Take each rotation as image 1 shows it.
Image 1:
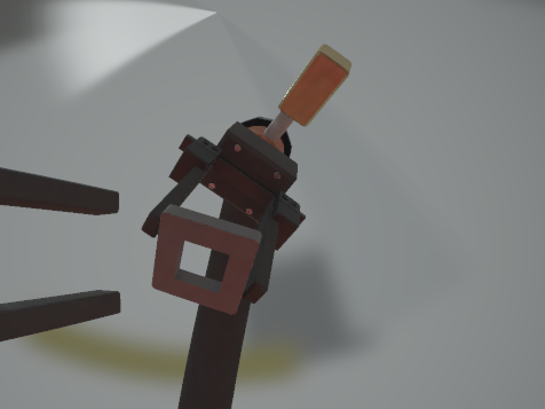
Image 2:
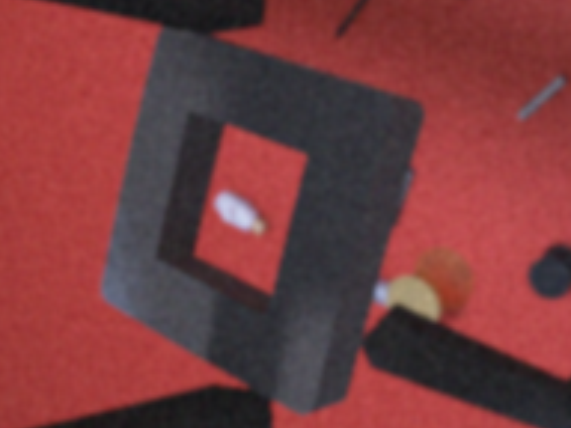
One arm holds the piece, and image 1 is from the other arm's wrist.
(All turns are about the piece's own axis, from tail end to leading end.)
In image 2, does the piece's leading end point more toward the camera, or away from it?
Away
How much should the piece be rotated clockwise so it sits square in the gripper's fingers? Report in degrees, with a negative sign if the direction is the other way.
19
